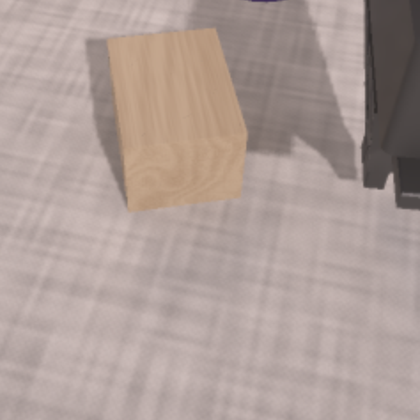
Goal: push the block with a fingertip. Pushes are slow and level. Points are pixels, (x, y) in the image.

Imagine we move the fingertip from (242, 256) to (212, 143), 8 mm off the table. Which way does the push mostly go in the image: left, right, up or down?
up

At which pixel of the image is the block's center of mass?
(173, 117)

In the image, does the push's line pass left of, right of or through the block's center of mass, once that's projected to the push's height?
Right of it

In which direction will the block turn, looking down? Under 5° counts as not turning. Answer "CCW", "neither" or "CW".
CCW
